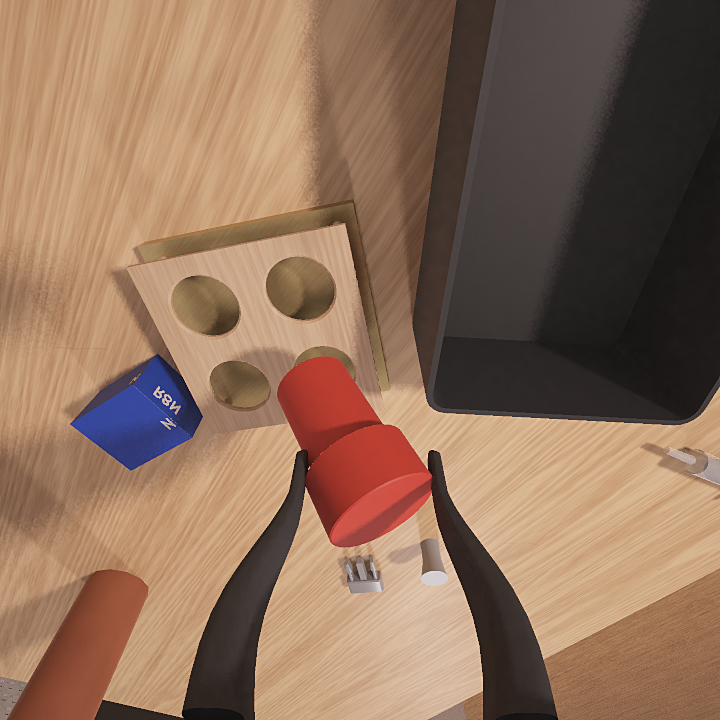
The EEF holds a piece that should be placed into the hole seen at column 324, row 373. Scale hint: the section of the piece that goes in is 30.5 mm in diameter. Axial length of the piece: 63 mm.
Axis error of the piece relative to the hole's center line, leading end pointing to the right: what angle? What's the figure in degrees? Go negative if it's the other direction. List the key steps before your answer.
Leading end at [310, 381]
50 mm back along its center line: [366, 480]
If it were straight, that would be at [292, 474]
The difference has a component of 76.2 px to the right
At about 3.05 px/mm, that's 76.2 / 3.05 = 25.0 mm
Its tail end leans asin(25.0 / 50) = 30° that way, so its leading end points to the left
Answer: -30
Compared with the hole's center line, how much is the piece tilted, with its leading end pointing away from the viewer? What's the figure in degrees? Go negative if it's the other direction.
-7
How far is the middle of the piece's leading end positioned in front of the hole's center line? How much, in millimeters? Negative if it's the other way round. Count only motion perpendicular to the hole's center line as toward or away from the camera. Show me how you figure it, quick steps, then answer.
Leading end at [310, 381], hole at [324, 373]
Gap along the axis ≈ 30.5 mm
Pushed straight in, it lands at [318, 344]
Its miss has a component of 27.6 px toward the viewer
Scale that way ≈ 1.72 px/mm
Offset = 27.6 / 1.72 = 16.0 mm
Answer: 16.0
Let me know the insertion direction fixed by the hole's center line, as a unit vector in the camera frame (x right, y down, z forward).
[0.02, -0.54, 0.84]
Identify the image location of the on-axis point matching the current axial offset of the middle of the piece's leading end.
[317, 413]
